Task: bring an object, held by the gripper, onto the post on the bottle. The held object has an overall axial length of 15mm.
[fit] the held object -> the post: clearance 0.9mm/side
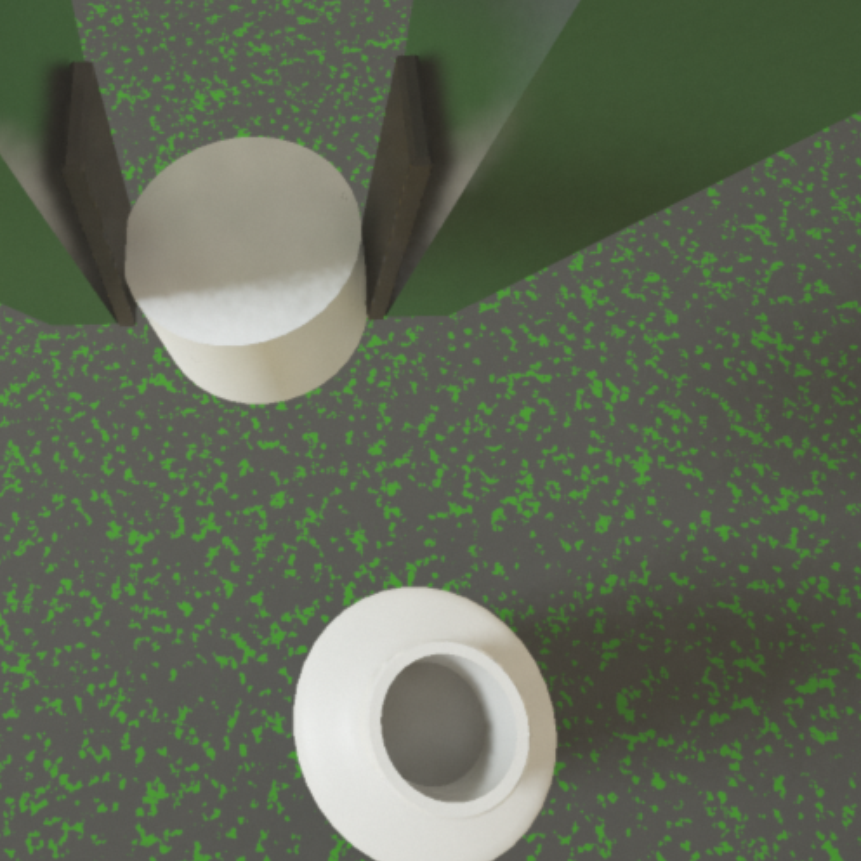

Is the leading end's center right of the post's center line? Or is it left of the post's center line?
left
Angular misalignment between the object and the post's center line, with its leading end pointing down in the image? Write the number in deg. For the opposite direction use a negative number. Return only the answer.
1
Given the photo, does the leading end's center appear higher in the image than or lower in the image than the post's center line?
higher
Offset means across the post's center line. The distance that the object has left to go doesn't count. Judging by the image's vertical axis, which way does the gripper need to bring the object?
Down
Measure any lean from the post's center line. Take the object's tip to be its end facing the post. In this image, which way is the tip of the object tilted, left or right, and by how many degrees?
Right, 5 degrees
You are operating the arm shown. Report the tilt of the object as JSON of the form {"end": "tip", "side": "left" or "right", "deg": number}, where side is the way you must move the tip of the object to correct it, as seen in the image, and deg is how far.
{"end": "tip", "side": "left", "deg": 5}
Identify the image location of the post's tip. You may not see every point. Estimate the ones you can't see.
(448,725)
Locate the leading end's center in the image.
(264,307)
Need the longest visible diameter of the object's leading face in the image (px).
207 px
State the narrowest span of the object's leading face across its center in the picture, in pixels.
181 px
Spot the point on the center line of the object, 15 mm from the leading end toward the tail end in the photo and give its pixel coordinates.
(239,235)
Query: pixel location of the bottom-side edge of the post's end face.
(456,820)
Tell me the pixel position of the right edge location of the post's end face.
(531,726)
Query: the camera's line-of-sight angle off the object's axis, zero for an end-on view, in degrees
28 deg
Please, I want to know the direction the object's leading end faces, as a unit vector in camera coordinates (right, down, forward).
[0.15, 0.43, 0.89]
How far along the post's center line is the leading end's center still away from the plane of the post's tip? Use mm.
Hard to tell when looking along the axis: about 7 to 18 mm. A side view would settle it.
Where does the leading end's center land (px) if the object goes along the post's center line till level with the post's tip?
(268,339)
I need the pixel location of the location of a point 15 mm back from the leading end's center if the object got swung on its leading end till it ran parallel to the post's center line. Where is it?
(254,237)
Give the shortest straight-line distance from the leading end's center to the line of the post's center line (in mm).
45.3 mm
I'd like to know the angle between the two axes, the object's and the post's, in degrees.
5 deg
